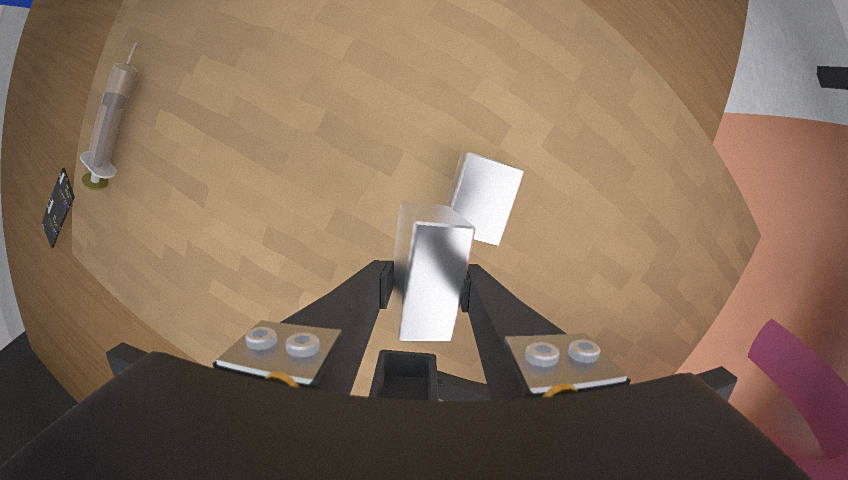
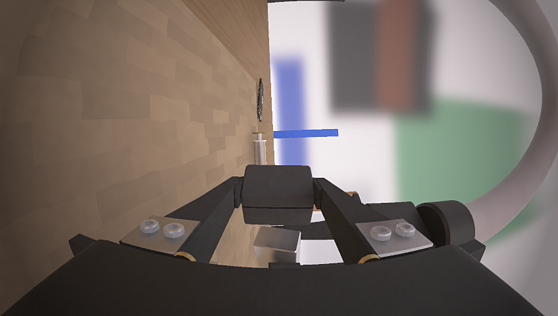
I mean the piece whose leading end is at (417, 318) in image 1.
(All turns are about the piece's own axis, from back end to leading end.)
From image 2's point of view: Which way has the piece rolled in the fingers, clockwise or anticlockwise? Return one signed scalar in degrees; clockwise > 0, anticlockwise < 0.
13

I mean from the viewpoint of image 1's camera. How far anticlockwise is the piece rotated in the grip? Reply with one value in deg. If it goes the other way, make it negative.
13

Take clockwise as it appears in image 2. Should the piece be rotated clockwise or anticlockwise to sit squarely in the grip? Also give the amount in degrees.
13° anticlockwise
